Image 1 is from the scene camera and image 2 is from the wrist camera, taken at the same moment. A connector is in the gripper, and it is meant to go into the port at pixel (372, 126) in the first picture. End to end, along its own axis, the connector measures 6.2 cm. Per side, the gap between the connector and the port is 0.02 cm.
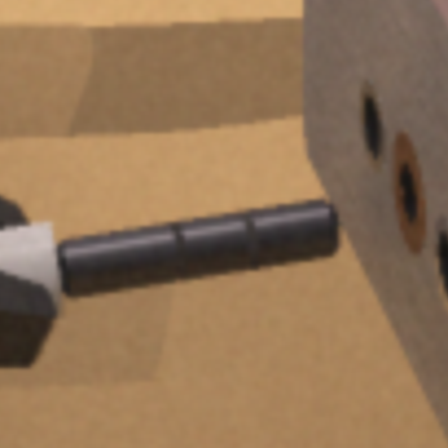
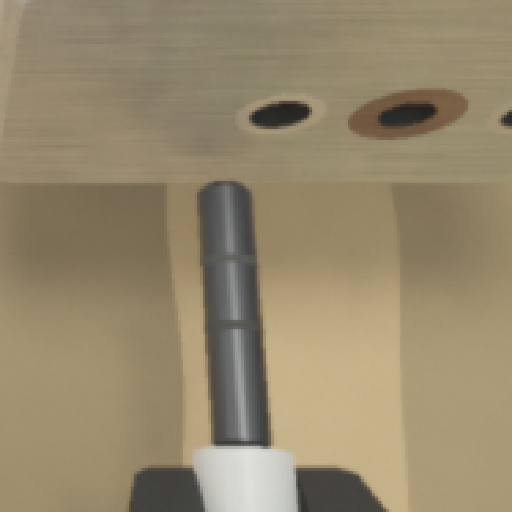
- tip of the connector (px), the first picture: (337, 226)
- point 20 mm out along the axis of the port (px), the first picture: (181, 150)
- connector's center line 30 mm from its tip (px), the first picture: (57, 271)
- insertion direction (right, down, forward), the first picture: [0.98, -0.13, 0.16]
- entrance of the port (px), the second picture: (280, 114)
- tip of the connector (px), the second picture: (223, 186)
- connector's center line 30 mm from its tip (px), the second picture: (242, 453)
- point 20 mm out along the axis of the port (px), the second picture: (313, 293)
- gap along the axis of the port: 2.9 mm
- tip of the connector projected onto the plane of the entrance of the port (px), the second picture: (220, 164)
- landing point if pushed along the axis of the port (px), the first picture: (363, 222)

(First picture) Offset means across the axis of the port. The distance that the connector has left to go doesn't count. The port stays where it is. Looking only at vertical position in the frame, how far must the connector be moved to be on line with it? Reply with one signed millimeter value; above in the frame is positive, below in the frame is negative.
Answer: +9.7 mm

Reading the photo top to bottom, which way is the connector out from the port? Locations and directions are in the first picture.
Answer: Toward the bottom

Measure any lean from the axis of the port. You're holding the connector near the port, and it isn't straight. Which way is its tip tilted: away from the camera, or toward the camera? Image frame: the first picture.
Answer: toward

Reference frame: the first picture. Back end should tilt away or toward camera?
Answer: toward

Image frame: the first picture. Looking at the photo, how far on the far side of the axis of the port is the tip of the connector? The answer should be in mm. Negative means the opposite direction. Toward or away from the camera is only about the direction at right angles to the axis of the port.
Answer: 9.5

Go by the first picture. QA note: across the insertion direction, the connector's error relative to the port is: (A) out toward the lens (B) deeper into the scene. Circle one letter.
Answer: B

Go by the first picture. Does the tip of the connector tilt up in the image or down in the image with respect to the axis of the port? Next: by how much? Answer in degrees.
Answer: up, 2 degrees

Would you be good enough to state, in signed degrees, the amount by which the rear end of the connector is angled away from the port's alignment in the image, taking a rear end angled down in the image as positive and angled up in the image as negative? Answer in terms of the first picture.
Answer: +2°
